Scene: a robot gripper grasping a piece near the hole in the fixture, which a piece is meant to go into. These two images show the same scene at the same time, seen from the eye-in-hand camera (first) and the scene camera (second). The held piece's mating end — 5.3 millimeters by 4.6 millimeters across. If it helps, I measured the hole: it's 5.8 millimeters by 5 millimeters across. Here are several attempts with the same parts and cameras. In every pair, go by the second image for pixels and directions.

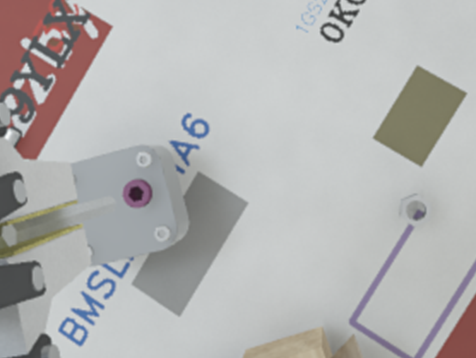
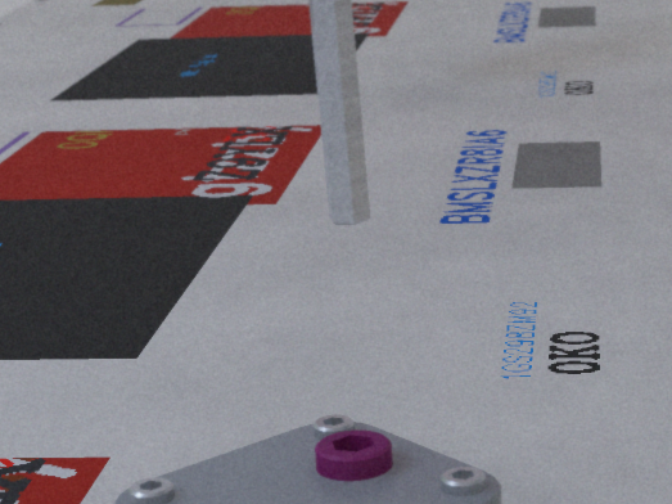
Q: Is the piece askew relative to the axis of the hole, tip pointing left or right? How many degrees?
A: 1.8° right
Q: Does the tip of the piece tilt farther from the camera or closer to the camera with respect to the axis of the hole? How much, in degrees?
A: 1.4° farther
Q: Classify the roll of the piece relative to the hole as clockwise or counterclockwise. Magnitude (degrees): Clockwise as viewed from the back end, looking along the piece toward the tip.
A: 2.3° counterclockwise
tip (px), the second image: (350, 220)
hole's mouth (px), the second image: (353, 443)
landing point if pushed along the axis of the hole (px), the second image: (363, 442)

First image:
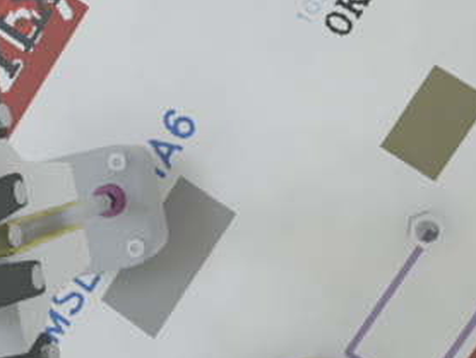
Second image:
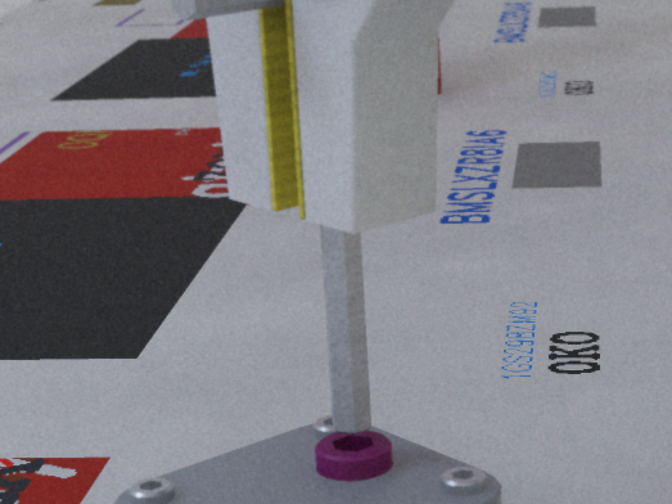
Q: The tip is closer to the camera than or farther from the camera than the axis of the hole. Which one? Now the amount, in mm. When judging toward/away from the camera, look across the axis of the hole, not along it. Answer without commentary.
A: 0.0 mm
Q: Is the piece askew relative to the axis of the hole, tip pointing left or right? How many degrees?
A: 0.0°
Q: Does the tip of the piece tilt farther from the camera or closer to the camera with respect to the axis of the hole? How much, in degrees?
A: 0.0°
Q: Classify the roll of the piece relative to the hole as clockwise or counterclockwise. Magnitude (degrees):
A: 0.0°
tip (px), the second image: (352, 427)
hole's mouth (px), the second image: (353, 443)
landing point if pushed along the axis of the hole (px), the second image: (353, 443)

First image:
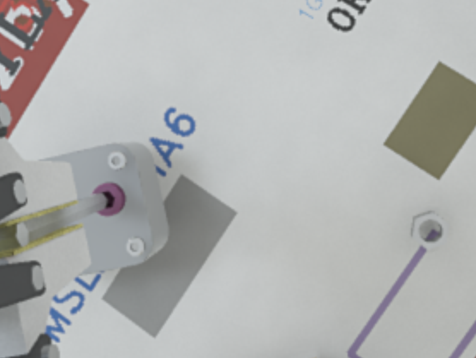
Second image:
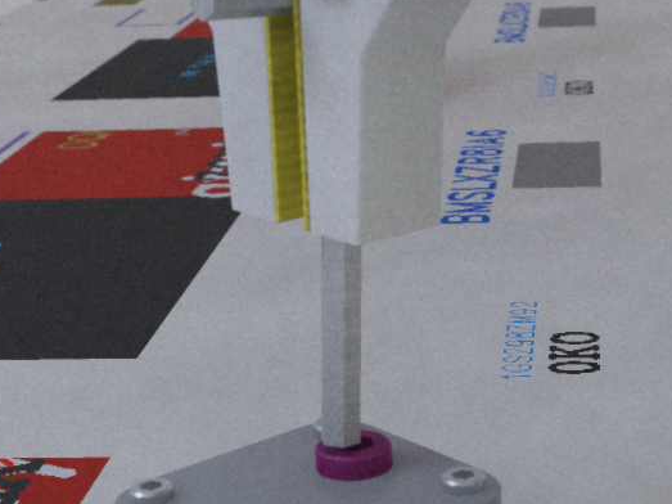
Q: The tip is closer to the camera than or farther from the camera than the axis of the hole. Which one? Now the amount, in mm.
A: 1.1 mm closer
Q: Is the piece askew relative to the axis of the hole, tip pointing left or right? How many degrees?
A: 3.6° left
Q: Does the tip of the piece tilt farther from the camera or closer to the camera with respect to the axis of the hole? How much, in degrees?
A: 1.8° closer
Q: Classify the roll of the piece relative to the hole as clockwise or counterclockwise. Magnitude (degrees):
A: 0.0°
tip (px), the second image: (340, 442)
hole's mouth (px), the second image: (353, 443)
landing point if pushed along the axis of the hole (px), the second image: (340, 447)
